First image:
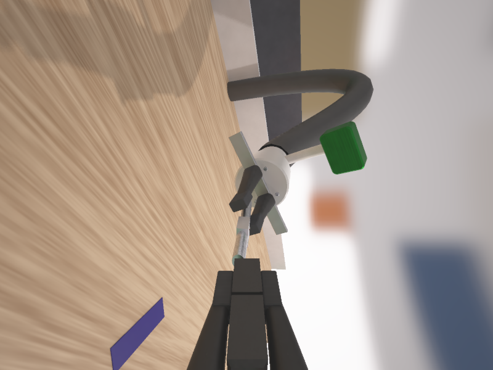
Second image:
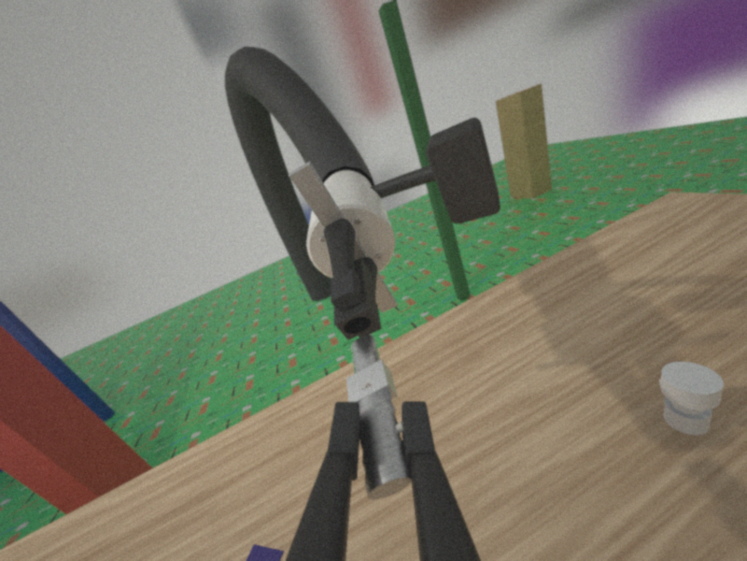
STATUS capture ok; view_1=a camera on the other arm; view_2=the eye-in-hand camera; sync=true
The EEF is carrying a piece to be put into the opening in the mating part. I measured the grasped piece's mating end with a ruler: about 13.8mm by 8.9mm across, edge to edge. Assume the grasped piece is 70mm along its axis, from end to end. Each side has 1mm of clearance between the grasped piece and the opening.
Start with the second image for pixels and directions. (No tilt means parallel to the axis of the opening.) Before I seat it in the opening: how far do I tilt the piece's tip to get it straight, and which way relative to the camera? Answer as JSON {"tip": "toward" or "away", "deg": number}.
{"tip": "toward", "deg": 7}

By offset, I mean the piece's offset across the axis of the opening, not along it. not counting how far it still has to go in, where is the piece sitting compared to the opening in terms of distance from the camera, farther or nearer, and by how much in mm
farther, 5.3 mm

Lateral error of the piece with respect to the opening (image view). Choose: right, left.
Right

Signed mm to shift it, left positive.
2.2 mm

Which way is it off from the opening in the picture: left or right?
Right

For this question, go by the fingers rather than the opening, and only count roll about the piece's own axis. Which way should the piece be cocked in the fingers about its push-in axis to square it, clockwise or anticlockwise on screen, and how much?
clockwise, 29°

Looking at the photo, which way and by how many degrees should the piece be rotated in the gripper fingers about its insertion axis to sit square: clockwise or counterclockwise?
clockwise, 29°

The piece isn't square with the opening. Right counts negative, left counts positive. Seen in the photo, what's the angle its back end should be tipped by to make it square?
3°

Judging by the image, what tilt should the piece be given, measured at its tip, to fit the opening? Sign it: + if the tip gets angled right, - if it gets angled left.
3°
